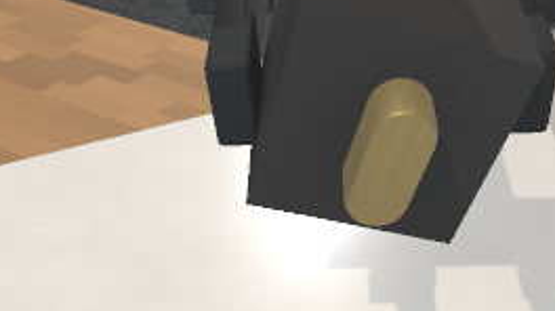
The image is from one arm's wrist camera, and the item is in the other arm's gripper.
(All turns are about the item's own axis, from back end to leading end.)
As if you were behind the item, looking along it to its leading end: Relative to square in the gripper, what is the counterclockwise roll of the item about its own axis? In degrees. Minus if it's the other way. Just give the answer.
+18
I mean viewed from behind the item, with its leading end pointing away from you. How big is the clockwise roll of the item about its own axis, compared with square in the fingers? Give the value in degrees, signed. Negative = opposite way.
-18
